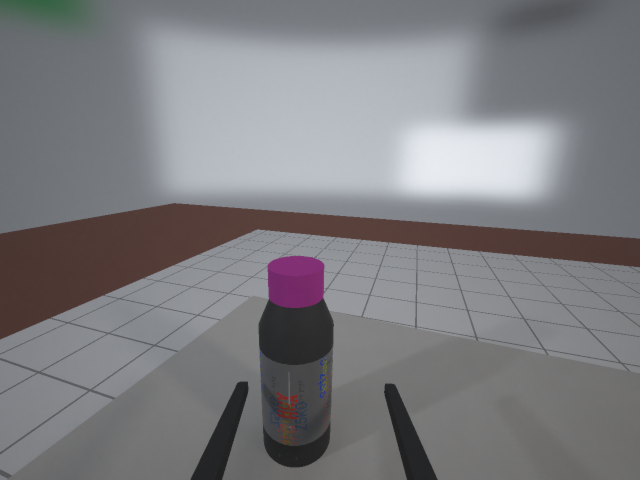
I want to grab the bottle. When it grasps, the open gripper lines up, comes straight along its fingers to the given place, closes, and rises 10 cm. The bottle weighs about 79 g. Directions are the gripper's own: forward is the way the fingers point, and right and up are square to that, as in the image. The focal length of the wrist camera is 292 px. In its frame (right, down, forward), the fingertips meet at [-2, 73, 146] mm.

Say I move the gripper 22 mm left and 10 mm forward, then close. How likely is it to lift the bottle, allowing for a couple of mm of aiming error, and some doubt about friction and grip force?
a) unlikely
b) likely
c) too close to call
c

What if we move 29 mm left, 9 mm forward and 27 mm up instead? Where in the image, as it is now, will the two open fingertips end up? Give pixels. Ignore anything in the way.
[192, 327] and [327, 329]

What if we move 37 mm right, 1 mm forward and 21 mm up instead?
[323, 348] and [463, 350]

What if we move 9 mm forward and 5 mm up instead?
[251, 365] and [381, 367]

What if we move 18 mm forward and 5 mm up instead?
[255, 354] and [378, 355]
